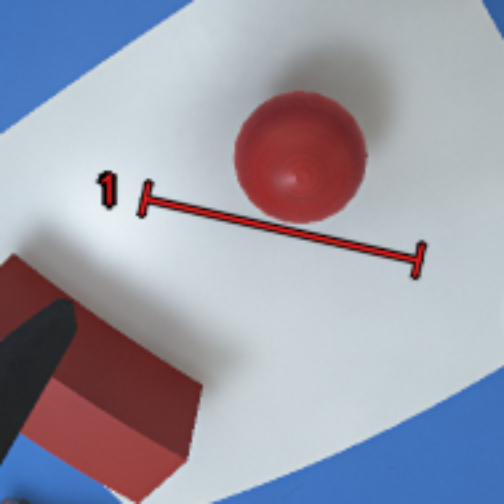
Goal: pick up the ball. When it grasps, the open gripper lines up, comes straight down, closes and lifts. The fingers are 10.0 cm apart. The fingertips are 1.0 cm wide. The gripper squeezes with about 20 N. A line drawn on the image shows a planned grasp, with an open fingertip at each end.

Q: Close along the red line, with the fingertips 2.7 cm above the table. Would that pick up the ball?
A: No.
